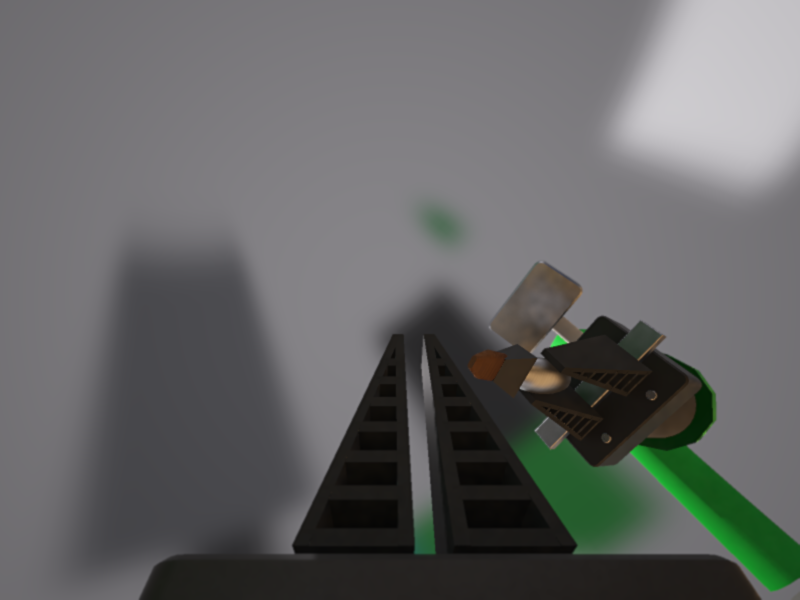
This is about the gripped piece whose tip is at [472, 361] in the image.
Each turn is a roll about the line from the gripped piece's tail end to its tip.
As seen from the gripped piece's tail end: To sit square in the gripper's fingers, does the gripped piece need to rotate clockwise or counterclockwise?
Counterclockwise
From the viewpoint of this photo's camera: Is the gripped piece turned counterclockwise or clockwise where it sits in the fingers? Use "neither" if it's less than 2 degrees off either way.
Counterclockwise
